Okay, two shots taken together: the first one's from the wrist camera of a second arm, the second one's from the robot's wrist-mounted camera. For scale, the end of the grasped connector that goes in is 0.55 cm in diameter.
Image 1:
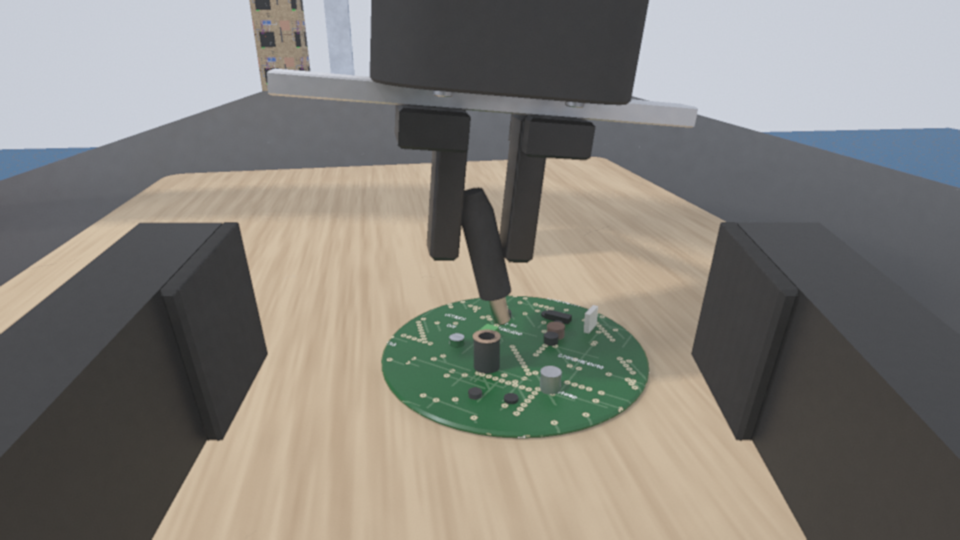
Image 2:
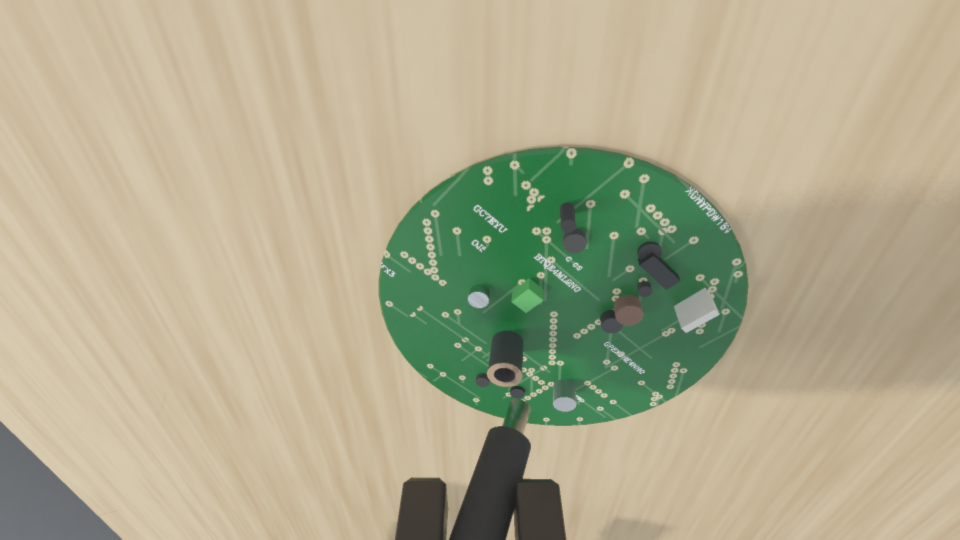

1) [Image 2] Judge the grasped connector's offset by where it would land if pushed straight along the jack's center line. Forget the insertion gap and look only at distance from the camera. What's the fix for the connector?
Move it toward the camera.
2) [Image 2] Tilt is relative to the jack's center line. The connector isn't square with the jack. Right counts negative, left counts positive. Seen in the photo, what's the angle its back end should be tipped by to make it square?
-12°
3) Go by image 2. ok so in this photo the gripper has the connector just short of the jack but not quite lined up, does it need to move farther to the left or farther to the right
farther to the left
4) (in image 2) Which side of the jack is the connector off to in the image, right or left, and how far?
Right, 4.7 mm
